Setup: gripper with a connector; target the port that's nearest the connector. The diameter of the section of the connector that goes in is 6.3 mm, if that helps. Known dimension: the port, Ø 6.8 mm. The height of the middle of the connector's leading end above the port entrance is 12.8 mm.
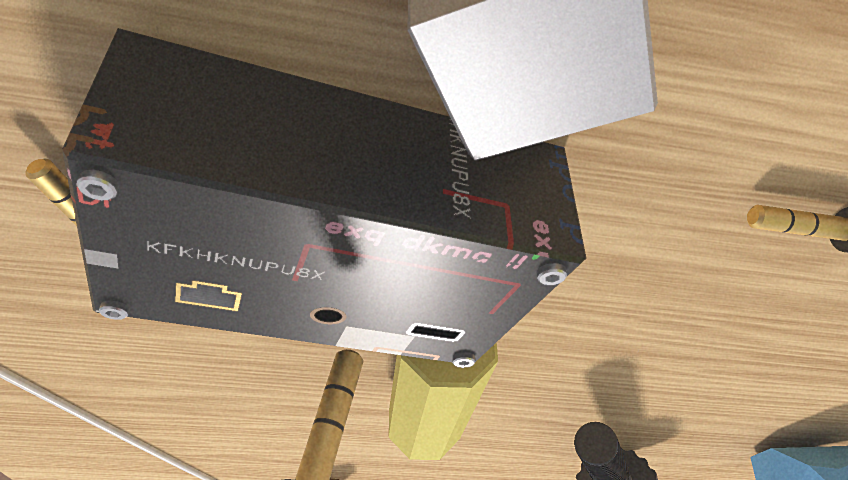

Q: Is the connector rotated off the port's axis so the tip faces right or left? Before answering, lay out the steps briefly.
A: Tip at (350, 354)
20 mm back along its center line: (324, 441)
If it were straight, that would be at (344, 446)
The difference has a component of 21.1 px left
At about 4.99 px/mm, that's 21.1 / 4.99 = 4.2 mm
Its back end leans asin(4.2 / 20) = 12° that way, so its tip points right
Final answer: Right
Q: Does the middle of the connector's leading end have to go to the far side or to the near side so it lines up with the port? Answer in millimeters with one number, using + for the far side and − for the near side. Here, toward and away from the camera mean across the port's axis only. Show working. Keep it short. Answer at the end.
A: Tip at (350, 354), port at (328, 315)
Gap along the axis ≈ 12.8 mm
Pushed straight in, it lands at (354, 303)
Its miss has a component of 13.8 px to the near side
Scale that way ≈ 1.98 px/mm
Offset = 13.8 / 1.98 = 7.0 mm
Final answer: 7.0
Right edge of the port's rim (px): (342, 316)
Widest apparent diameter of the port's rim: 28 px
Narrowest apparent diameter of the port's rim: 13 px
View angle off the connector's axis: 63°
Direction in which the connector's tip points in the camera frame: [0.19, -0.75, 0.63]
